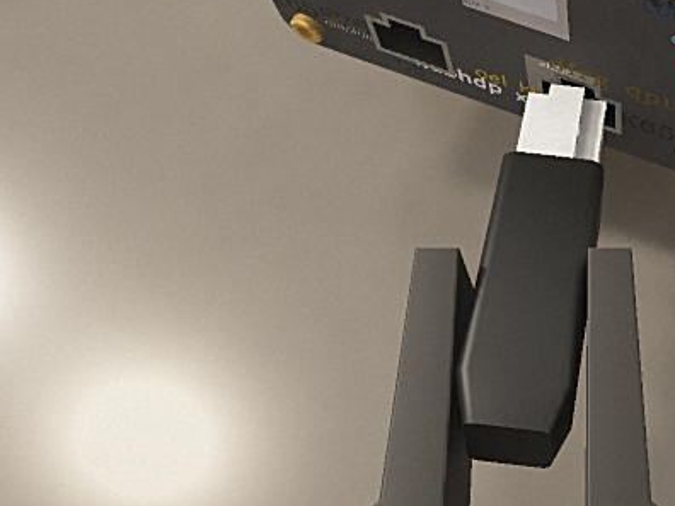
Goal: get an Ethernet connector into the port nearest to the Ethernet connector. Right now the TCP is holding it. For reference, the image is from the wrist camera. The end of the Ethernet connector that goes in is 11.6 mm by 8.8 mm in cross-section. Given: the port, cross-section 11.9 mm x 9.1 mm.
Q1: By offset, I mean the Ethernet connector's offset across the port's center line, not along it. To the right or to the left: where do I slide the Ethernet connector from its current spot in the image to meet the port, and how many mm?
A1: To the right, 1 mm
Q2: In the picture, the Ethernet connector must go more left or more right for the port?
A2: More right
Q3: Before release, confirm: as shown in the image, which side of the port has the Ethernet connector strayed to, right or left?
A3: Left
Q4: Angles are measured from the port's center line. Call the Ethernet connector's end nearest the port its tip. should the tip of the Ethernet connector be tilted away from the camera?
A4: no
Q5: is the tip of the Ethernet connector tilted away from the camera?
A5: yes
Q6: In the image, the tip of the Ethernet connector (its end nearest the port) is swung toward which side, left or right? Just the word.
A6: left
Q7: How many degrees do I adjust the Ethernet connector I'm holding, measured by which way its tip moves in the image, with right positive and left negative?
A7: 11°
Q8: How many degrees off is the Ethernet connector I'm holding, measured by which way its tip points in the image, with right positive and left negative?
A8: -11°
